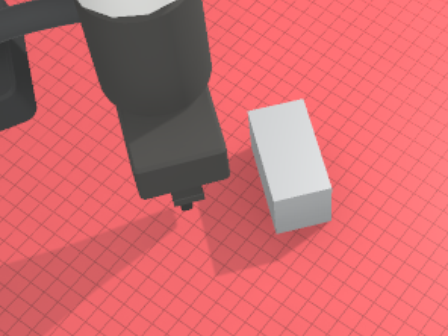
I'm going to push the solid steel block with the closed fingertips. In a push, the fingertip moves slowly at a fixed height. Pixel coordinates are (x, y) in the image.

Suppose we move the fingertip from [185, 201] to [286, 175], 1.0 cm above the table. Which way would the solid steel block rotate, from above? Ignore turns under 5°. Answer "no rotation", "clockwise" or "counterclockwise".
no rotation

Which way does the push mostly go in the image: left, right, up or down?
right
